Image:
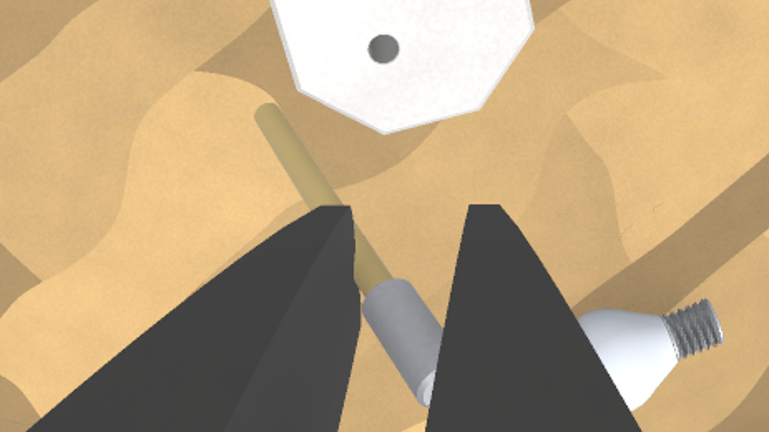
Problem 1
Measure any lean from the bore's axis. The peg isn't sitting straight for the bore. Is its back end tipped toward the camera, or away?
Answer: Away
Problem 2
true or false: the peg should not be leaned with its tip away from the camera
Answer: false
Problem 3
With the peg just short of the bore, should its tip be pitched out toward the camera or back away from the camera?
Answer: Back away from the camera
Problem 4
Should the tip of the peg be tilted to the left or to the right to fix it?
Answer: The tip should be tilted to the right.
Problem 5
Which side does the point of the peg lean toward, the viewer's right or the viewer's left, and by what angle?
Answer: The viewer's left, 20.4°
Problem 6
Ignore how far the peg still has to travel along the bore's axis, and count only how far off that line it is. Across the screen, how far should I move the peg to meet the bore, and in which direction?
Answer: 17.9 mm to the right
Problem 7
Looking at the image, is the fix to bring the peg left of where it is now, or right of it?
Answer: The fix is to bring it right.
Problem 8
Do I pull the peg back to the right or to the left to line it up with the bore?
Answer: right
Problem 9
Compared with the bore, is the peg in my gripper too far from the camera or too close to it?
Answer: It's too far from the camera.
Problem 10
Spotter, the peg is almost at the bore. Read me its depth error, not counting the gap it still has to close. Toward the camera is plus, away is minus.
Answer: -6.9 mm
